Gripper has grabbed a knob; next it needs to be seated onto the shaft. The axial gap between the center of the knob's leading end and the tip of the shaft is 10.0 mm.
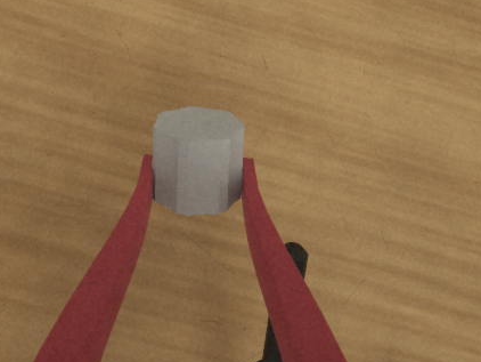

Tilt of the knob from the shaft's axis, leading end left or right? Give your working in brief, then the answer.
Leading end at (196, 193)
10 mm back along its center line: (197, 155)
If it were straight, that would be at (200, 156)
The difference has a component of 3.2 px left
At about 4.11 px/mm, that's 3.2 / 4.11 = 0.8 mm
Its rear end leans asin(0.8 / 10) = 5° that way, so its leading end points right
Final answer: Right
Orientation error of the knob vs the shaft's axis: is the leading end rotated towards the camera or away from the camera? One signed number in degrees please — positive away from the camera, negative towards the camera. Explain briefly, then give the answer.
Leading end at (196, 193)
10 mm back along its center line: (197, 155)
If it were straight, that would be at (200, 156)
The difference has a component of 0.1 px away from the camera
At about 1.84 px/mm, that's 0.1 / 1.84 = 0.1 mm
Its rear end leans asin(0.1 / 10) = 1° that way, so its leading end points towards the camera
Final answer: -1
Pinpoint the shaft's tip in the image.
(294, 247)
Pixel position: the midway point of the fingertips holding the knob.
(198, 167)
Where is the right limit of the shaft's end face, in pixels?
(303, 248)
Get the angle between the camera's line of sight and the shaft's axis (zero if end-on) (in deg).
59°
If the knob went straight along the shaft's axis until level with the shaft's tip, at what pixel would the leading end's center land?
(192, 230)
